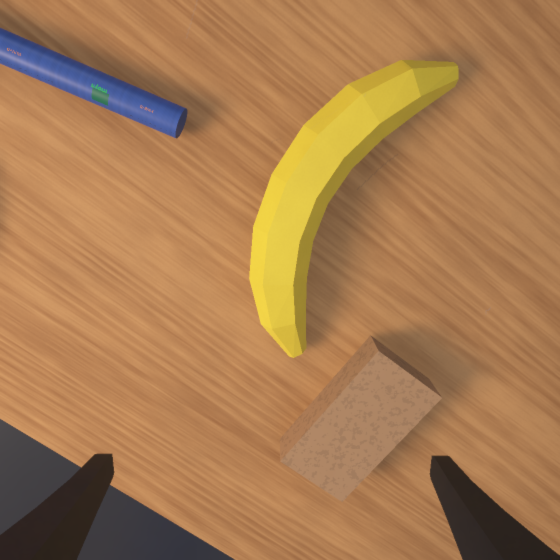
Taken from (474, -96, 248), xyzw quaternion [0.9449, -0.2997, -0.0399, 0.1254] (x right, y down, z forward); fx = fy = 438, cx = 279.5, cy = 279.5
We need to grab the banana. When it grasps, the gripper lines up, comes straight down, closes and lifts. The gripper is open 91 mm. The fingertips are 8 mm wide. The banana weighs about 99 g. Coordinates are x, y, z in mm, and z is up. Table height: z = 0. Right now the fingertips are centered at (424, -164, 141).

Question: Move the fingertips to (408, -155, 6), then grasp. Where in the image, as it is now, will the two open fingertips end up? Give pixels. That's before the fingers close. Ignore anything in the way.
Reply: (167, 313) and (323, 314)

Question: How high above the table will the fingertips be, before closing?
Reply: 6 mm

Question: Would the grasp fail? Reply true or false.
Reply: false

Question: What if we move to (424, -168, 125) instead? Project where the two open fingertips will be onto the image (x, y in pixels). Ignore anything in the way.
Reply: (140, 441) and (422, 442)

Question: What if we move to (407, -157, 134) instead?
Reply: (65, 461) and (365, 463)

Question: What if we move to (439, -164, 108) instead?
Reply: (180, 379) and (438, 381)
